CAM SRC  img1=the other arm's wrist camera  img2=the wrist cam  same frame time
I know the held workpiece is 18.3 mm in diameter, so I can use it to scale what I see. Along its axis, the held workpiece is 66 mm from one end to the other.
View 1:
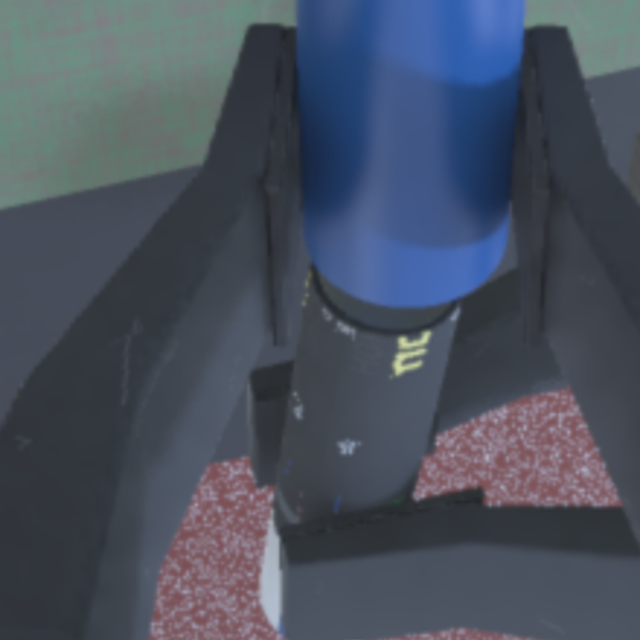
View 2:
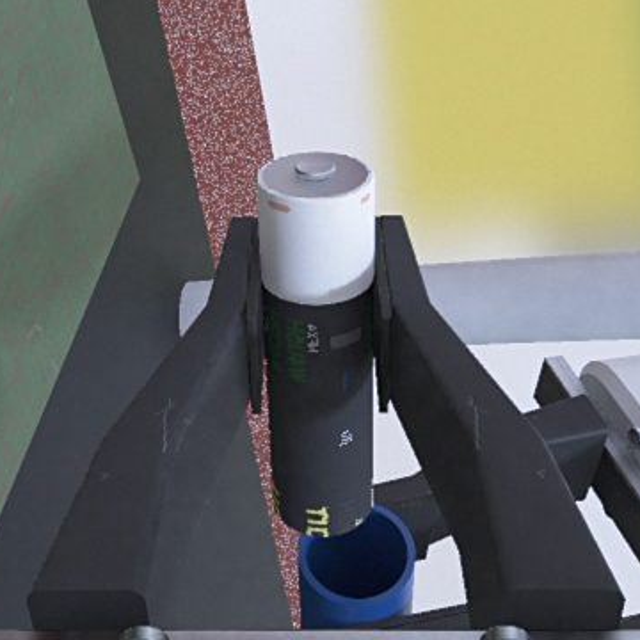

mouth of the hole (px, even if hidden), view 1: x=405, y=225
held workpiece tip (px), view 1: x=387, y=272
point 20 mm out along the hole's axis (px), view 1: x=402, y=345
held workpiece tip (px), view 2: x=322, y=498
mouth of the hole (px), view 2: x=356, y=550
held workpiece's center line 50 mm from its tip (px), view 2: x=316, y=257
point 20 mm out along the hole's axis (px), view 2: x=357, y=478
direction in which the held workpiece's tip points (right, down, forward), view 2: [0.03, 0.93, 0.37]
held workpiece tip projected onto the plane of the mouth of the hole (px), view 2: x=323, y=549
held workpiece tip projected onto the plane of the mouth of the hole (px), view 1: x=388, y=185
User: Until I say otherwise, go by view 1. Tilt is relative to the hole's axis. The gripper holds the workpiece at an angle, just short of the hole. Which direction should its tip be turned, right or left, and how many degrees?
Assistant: Left, 7.4 degrees
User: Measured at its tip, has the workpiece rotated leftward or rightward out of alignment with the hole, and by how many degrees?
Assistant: Rightward, 7.4°
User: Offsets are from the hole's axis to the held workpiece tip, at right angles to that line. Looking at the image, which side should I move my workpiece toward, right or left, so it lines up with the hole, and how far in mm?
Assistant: Right, 1.9 mm
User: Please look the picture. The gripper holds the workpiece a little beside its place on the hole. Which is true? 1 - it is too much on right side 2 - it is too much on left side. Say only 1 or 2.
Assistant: 2
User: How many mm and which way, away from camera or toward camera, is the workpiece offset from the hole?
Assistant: 5.9 mm away from the camera.
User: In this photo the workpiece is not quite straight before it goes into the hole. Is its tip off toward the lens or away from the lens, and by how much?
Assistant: Away from the lens, 1.7°
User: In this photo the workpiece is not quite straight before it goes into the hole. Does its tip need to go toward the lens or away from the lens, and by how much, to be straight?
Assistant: Toward the lens, 1.7°
